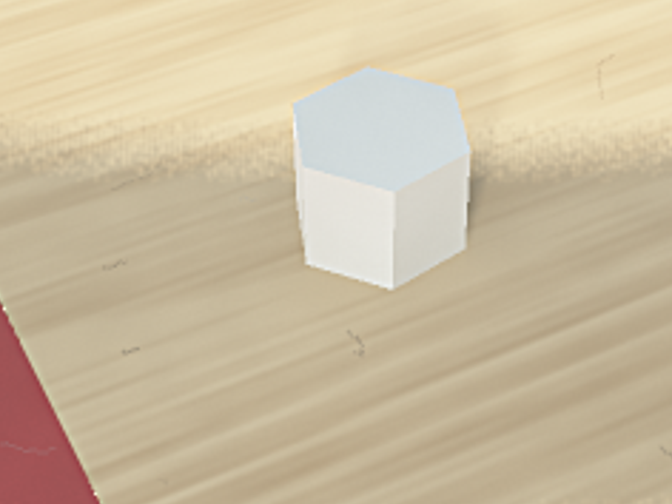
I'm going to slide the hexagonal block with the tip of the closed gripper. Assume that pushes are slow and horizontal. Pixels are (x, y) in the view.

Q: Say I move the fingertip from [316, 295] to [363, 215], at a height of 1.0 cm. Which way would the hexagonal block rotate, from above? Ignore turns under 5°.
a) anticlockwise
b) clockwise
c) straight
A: c
